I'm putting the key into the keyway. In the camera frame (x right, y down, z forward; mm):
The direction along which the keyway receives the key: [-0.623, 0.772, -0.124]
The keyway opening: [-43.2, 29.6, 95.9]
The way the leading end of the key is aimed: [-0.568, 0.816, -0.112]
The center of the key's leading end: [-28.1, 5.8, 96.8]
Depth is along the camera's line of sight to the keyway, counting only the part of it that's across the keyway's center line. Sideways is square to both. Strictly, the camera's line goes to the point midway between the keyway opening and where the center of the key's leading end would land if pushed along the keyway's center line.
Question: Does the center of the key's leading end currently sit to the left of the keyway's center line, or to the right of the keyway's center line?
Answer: Left

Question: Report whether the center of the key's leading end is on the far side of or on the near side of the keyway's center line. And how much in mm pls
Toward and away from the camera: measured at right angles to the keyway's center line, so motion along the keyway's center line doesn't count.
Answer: 2.0 mm to the near side

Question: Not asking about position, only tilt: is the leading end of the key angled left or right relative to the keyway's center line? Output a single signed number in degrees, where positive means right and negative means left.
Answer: 4
